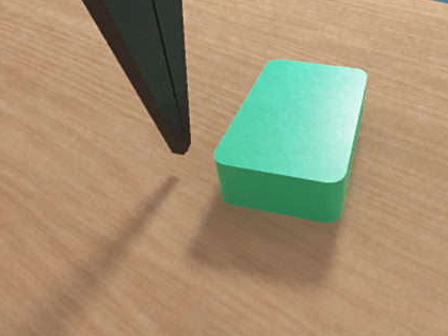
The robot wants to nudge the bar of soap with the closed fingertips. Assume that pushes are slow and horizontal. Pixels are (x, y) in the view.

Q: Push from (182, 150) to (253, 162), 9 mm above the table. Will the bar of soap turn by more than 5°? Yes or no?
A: Yes
